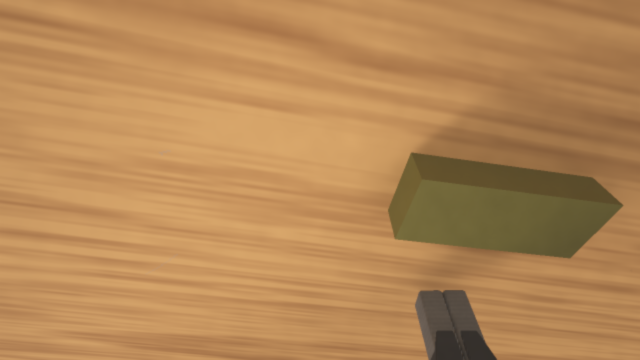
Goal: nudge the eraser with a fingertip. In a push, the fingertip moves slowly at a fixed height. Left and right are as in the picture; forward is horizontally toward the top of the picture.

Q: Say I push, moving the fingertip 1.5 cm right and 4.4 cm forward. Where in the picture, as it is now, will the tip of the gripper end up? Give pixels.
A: (538, 199)

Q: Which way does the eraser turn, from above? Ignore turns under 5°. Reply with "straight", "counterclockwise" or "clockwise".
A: counterclockwise
